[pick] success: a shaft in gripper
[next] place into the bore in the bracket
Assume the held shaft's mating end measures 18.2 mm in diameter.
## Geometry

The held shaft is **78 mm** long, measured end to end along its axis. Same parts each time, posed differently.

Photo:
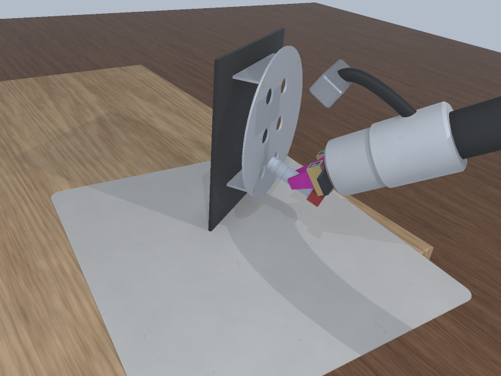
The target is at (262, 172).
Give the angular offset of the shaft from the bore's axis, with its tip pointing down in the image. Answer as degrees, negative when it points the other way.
-18
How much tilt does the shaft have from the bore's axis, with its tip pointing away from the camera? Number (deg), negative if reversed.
-8
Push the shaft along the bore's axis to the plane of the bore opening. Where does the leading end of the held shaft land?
(263, 160)

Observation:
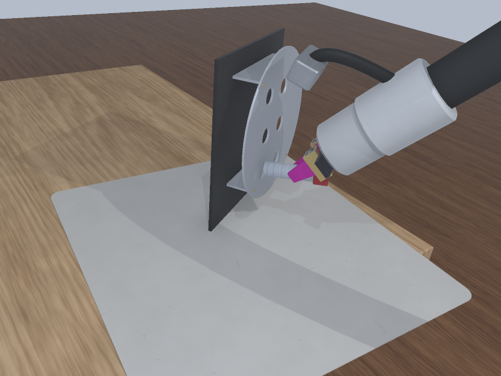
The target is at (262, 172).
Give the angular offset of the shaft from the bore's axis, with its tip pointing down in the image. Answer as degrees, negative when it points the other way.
8
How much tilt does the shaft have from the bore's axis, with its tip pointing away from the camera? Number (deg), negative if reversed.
-1
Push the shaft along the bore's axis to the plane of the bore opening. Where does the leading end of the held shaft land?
(262, 167)

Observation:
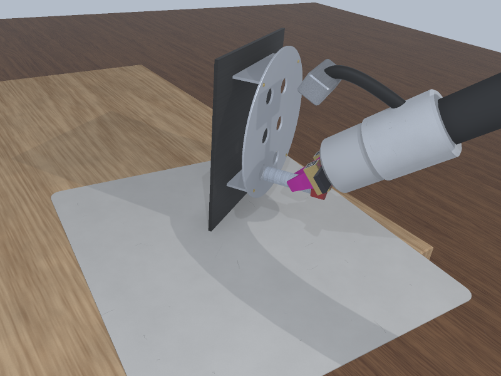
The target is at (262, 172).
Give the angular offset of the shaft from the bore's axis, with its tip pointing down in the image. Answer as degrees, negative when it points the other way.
0
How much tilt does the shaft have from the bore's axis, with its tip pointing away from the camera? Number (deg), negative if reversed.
0
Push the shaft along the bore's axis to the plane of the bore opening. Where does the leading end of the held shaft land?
(262, 172)
